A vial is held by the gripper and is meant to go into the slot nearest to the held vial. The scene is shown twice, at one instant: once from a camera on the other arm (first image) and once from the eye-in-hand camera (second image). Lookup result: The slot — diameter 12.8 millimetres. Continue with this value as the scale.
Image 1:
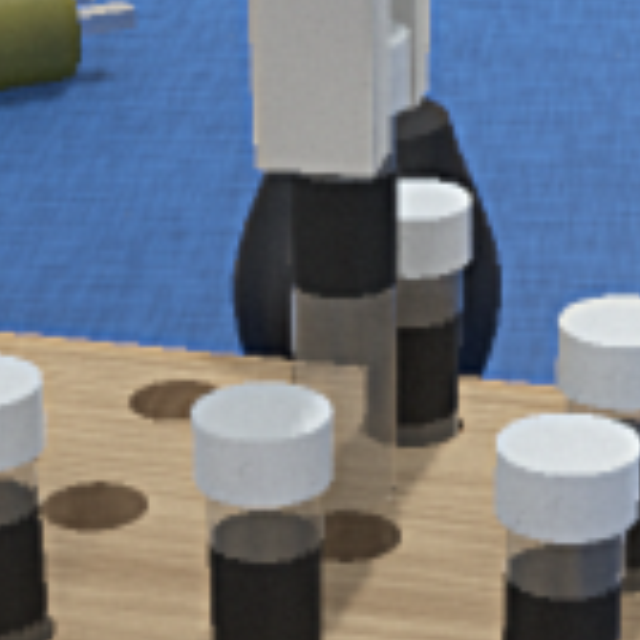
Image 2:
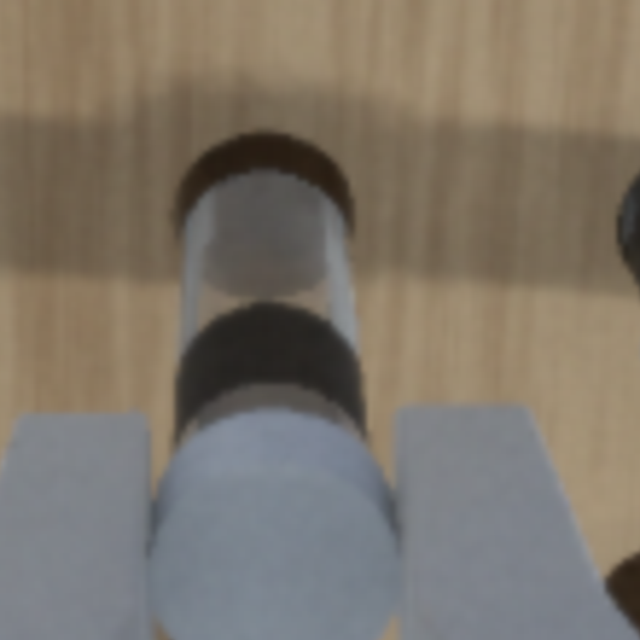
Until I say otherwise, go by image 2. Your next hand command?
It's lined up and straight, so push it straight in.
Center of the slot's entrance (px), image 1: [346, 535]
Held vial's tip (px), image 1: [346, 491]
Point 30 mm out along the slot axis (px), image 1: [343, 288]
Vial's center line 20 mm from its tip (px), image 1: [344, 326]
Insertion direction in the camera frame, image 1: [0.03, 0.86, 0.51]
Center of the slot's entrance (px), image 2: [263, 217]
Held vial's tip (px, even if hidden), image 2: [264, 245]
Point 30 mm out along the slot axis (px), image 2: [267, 382]
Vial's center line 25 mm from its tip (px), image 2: [268, 385]
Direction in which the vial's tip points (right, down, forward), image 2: [0.12, -0.38, 0.92]
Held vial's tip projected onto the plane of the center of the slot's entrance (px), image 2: [263, 218]
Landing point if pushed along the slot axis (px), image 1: [346, 535]

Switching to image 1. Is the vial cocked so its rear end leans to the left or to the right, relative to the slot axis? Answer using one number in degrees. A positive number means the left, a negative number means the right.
0
